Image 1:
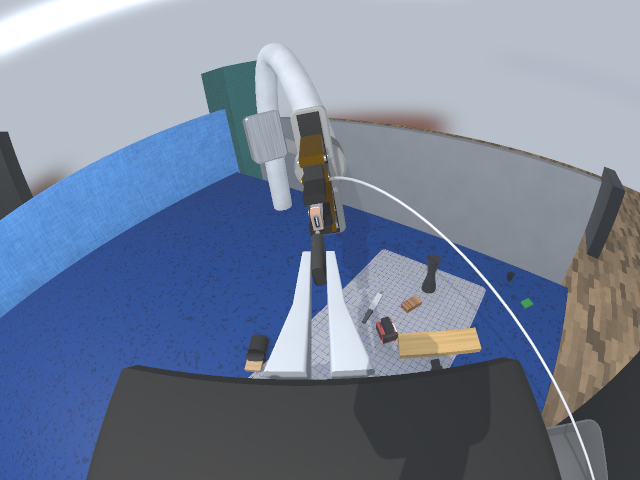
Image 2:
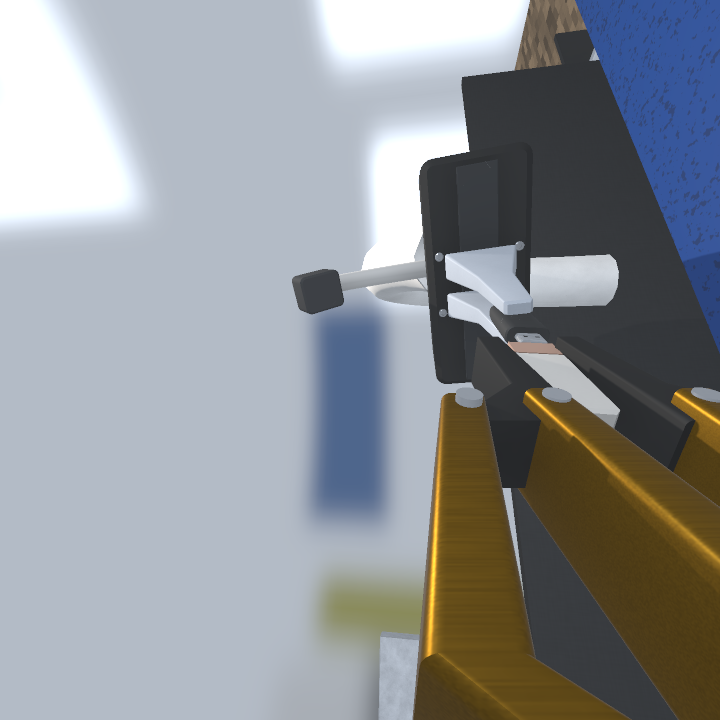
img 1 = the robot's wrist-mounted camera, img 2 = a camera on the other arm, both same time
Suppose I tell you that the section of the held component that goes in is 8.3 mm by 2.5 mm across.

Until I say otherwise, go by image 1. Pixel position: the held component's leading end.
[318, 235]
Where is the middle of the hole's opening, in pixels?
[316, 222]
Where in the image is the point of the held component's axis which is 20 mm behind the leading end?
[318, 256]
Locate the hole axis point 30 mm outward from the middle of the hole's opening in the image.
[317, 251]
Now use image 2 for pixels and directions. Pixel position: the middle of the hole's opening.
[527, 353]
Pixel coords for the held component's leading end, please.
[533, 343]
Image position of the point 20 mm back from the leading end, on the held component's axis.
[517, 325]
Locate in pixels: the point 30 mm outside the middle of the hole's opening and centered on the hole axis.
[504, 323]
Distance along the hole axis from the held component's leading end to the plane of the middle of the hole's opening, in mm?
9.0 mm
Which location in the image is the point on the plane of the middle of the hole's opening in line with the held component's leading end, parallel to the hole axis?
[543, 354]
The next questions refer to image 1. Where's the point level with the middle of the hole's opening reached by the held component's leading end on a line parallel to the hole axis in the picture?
[318, 227]
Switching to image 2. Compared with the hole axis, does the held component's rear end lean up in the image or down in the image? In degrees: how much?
0°
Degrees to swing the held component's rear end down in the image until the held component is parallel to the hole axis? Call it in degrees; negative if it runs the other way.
0
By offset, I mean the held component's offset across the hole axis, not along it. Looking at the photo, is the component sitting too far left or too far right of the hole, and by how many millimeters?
Too far right, 4.3 mm
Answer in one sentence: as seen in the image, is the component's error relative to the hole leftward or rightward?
Its error is rightward.
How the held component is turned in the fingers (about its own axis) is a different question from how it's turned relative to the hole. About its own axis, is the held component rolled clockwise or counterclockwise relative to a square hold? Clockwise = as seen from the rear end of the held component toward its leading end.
Counterclockwise
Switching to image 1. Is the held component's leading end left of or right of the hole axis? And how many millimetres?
1.0 mm right
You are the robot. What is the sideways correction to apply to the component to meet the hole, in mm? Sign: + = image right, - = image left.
-1.0 mm
